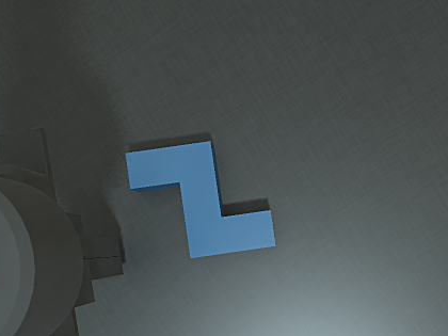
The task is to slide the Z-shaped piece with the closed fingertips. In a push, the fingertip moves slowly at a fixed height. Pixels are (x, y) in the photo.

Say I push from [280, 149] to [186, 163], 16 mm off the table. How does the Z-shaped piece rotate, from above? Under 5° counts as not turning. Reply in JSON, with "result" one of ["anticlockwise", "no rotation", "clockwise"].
{"result": "anticlockwise"}

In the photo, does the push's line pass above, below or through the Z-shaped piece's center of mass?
Above it

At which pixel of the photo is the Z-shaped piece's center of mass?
[202, 201]

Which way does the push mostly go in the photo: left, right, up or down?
left
